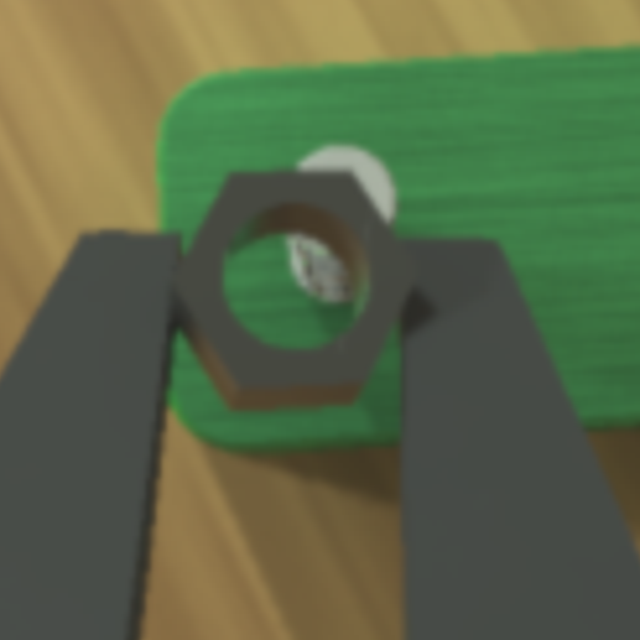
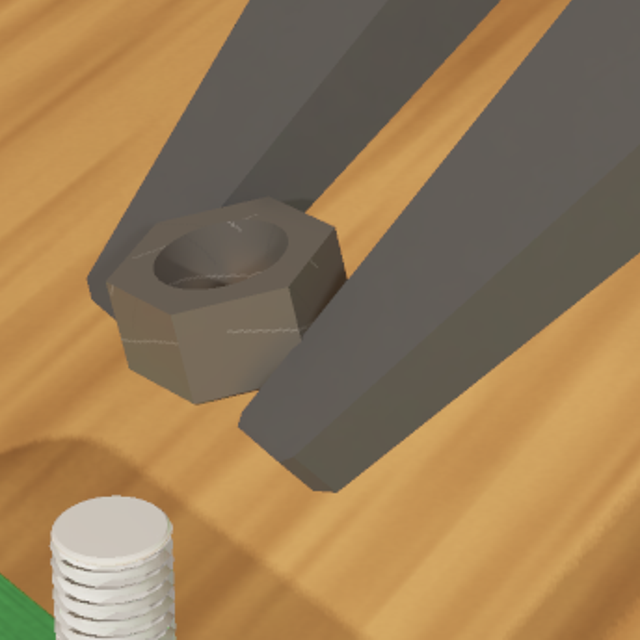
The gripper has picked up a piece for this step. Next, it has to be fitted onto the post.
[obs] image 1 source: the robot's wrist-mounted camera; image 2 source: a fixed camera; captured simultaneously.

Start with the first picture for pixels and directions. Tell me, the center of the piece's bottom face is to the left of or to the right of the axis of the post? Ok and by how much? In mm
3.5 mm left
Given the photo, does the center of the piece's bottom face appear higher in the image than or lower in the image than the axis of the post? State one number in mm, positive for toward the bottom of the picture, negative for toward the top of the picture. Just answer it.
8.2
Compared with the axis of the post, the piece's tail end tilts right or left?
right
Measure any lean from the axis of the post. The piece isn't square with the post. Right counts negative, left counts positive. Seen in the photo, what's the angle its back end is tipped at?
-7°
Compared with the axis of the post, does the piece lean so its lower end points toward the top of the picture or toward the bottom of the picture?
down
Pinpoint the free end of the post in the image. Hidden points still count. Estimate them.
(341, 201)
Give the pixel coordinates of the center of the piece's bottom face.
(284, 304)
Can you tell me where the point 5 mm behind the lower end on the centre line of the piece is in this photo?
(293, 282)
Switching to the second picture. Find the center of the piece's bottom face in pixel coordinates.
(243, 345)
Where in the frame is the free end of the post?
(111, 526)
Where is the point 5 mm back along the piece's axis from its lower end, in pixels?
(227, 278)
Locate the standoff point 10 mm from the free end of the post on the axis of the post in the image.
(105, 395)
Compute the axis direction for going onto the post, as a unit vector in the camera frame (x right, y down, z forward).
[-0.03, 0.89, 0.46]
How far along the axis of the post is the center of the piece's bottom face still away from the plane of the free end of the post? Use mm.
12.7 mm
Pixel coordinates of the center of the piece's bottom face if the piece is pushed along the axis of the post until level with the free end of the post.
(247, 511)
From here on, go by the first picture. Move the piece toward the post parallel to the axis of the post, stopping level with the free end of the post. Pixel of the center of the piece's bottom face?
(288, 322)
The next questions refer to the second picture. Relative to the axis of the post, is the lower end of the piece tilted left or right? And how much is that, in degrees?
11° right
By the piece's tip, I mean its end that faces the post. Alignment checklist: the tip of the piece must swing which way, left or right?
left
